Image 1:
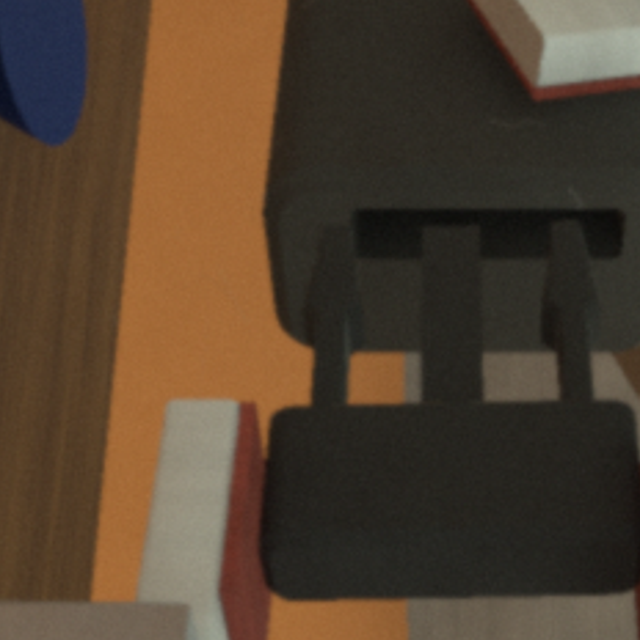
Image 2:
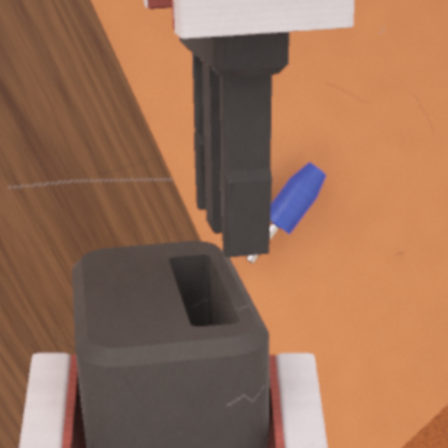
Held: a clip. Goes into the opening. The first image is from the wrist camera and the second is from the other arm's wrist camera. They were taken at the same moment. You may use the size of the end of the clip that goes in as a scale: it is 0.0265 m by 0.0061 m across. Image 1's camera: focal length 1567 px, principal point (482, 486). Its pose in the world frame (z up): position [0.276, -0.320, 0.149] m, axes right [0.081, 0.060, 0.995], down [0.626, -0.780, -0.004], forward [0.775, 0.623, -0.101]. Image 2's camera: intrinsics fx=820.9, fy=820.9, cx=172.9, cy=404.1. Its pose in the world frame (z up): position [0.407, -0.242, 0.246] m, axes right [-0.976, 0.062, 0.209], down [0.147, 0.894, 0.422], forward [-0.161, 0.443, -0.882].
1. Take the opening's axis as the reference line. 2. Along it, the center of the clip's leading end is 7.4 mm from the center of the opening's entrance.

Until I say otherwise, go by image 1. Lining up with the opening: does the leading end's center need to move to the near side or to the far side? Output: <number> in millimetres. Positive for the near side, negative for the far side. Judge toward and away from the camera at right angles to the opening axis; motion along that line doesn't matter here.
-5.0
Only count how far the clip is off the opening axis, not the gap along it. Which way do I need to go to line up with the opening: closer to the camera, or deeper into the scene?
Deeper into the scene.
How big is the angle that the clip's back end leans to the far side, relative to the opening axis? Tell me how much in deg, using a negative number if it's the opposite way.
0
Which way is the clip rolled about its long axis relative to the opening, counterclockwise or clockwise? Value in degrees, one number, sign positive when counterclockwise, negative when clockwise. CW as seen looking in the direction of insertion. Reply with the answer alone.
1
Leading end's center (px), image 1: (451, 247)
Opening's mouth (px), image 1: (487, 234)
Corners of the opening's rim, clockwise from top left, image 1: (349, 208), (627, 209), (621, 259), (352, 258)
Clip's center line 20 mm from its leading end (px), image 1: (452, 405)
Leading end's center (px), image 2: (229, 227)
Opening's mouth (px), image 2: (201, 287)
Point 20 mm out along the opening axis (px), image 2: (196, 147)
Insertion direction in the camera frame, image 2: [0.05, 0.86, 0.50]
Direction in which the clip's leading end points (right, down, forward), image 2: [0.04, 0.86, 0.51]
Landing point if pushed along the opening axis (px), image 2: (230, 275)
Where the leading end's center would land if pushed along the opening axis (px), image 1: (452, 195)
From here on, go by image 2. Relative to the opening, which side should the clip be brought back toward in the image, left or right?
Left
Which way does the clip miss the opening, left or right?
right
